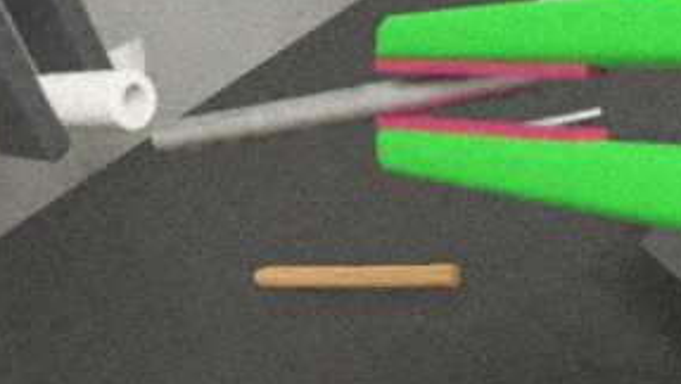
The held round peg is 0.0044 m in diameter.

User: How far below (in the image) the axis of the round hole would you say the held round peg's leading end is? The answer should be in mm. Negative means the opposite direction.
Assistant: 5
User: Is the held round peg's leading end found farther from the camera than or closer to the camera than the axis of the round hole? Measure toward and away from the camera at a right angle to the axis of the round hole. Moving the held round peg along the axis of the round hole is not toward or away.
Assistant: closer
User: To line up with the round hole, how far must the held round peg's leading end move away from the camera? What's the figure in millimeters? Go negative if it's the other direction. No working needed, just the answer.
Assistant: 2
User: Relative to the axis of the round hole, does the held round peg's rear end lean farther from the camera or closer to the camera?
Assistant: farther
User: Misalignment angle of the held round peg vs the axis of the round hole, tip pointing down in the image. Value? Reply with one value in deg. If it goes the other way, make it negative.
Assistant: 7
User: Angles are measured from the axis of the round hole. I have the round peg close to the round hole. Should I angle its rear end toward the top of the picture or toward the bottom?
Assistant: Bottom
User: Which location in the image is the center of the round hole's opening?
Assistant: (135, 100)
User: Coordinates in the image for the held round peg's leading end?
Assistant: (159, 139)
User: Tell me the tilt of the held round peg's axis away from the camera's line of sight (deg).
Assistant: 54 degrees
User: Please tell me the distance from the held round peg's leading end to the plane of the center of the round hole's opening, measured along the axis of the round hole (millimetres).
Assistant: 8 mm
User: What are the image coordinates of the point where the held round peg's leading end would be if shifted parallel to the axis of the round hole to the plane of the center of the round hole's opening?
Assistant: (122, 139)
